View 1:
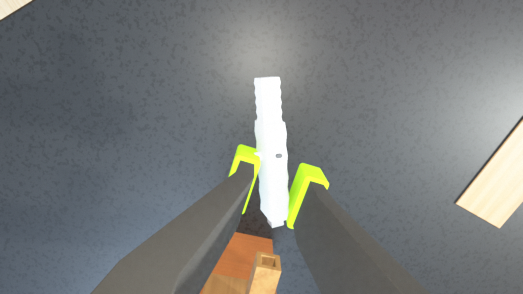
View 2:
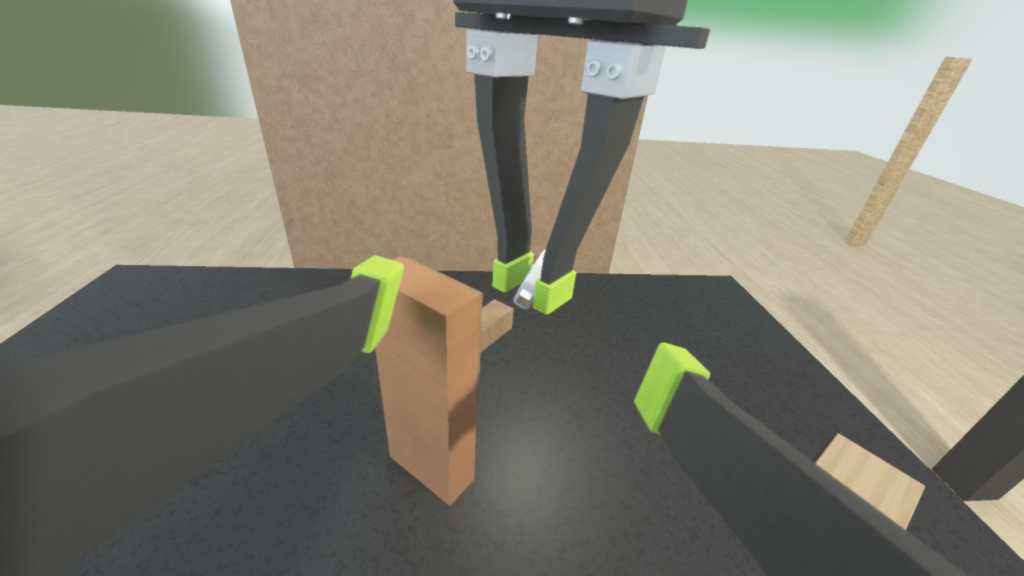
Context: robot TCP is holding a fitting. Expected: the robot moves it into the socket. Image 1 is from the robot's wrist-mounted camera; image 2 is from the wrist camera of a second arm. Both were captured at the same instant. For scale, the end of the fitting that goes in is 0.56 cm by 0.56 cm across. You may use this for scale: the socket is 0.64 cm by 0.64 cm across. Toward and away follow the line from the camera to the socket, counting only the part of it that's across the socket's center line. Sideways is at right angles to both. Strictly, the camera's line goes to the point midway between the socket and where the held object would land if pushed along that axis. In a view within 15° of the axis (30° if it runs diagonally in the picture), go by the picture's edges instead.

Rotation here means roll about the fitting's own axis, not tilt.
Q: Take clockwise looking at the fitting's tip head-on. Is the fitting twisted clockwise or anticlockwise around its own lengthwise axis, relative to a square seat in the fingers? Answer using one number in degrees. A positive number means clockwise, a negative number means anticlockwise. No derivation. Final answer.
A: 20
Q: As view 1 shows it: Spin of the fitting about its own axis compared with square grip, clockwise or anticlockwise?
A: anticlockwise
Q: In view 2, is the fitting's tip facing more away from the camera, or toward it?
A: toward
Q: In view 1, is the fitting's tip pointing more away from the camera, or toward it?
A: away
